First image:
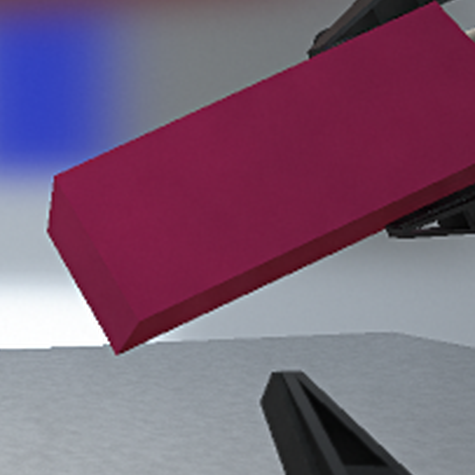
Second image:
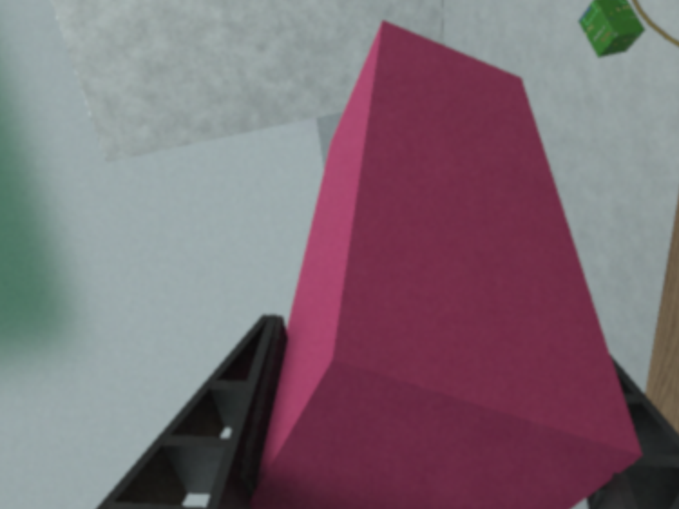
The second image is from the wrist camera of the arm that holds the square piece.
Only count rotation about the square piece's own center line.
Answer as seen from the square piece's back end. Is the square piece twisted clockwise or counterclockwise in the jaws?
Clockwise
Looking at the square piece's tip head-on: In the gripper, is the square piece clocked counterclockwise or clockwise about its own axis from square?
Counterclockwise
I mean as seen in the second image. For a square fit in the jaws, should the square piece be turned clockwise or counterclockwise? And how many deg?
Counterclockwise, 24°
